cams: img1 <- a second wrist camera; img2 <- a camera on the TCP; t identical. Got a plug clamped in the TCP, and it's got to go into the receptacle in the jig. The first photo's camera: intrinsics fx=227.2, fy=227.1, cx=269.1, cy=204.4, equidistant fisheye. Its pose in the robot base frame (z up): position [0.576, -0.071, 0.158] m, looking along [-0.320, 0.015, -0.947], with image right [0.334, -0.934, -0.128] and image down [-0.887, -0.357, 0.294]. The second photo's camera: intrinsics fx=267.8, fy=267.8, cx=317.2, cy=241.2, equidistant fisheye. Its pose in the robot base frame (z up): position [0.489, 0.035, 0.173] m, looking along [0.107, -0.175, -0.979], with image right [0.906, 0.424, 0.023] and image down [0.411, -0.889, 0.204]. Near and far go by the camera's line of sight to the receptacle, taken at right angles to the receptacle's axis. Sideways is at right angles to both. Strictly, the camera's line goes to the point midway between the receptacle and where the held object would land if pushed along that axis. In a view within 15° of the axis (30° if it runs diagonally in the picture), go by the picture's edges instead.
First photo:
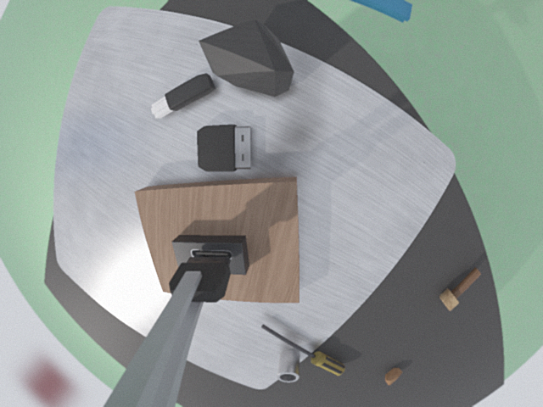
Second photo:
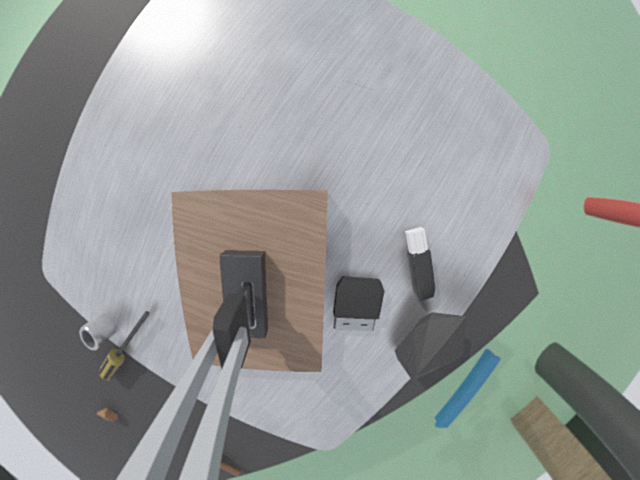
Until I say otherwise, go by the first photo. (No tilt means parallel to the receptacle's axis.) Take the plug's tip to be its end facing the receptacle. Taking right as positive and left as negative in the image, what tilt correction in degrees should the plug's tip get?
6°

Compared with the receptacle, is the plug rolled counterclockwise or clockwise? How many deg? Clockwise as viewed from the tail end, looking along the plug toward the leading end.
0 degrees

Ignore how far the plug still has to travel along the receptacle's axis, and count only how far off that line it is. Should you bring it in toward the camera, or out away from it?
In toward the camera

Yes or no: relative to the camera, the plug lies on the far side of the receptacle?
Yes

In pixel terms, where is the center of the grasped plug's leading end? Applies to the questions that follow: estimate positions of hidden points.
[209, 259]

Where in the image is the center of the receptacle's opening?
[211, 254]

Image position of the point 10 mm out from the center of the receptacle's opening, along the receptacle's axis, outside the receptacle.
[205, 261]

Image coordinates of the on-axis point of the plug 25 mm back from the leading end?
[199, 282]

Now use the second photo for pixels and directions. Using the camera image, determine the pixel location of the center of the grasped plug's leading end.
[244, 308]

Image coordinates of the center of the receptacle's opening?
[248, 305]

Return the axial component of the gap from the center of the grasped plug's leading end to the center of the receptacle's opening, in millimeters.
4.6 mm

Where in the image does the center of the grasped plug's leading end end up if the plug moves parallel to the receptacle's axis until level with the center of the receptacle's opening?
[246, 305]

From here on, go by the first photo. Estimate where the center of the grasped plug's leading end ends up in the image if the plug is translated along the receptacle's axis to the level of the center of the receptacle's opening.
[211, 256]

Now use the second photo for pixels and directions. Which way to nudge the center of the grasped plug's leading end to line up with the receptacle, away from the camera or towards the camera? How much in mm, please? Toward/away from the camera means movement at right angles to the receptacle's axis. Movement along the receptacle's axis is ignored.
towards, 0.9 mm

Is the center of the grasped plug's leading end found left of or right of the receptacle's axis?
left

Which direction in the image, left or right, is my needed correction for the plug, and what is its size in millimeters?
Right, 1.5 mm
